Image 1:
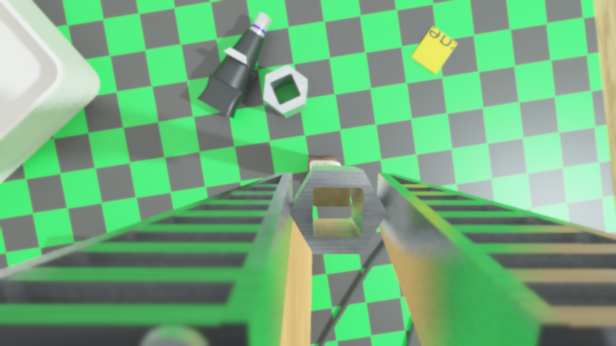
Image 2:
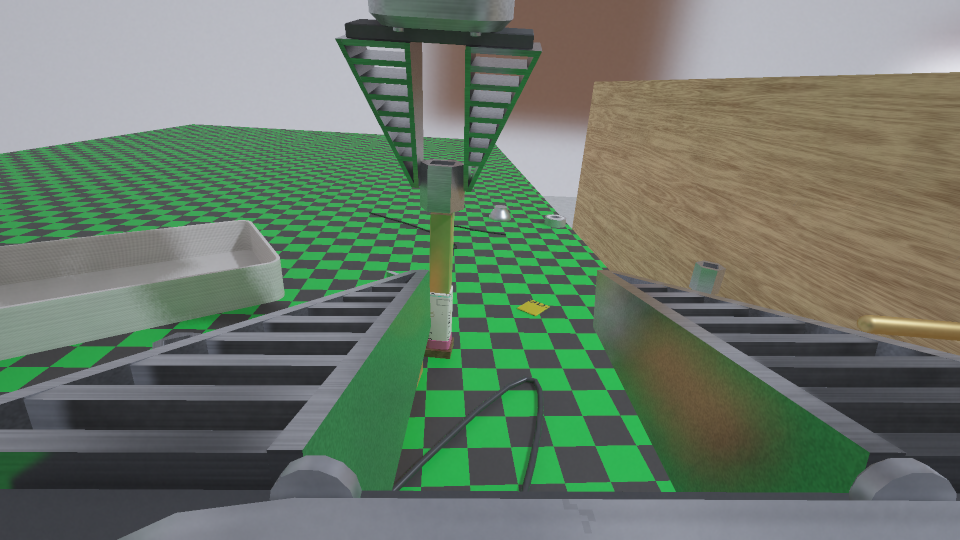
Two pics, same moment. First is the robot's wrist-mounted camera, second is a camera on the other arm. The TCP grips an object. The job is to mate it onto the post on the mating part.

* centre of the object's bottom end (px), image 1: (331, 199)
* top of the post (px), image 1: (331, 188)
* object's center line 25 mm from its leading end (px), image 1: (337, 212)
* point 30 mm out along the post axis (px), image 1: (338, 200)
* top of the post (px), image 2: (442, 211)
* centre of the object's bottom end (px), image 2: (441, 207)
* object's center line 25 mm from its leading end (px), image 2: (442, 164)
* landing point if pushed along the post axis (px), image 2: (441, 213)
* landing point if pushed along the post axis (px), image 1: (331, 197)
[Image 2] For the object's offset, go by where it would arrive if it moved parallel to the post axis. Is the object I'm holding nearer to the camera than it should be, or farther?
It's nearer than it should be.
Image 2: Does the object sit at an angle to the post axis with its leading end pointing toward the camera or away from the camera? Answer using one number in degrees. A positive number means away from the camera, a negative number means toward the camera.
0
